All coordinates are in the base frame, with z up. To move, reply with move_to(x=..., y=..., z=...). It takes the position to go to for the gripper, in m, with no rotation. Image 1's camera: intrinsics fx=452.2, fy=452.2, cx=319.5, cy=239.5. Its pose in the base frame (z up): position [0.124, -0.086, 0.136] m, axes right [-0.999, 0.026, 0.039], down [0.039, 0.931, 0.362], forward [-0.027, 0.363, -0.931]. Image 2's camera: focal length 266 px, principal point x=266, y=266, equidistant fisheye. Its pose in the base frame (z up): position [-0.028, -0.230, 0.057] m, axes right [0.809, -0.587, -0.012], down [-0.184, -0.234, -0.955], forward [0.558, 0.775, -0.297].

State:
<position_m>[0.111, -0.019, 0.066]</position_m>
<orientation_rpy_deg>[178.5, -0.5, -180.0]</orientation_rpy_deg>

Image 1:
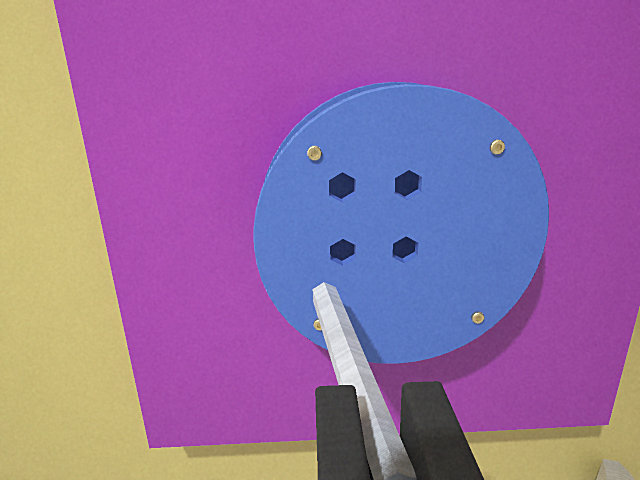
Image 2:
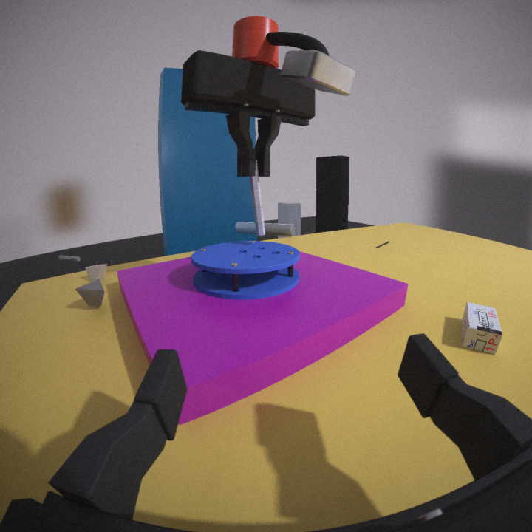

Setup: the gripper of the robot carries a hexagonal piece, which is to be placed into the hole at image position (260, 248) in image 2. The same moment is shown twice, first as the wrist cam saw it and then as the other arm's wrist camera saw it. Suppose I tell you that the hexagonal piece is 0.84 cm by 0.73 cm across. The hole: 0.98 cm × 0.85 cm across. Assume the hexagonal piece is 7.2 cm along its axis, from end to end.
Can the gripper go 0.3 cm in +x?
move_to(x=0.114, y=-0.019, z=0.066)
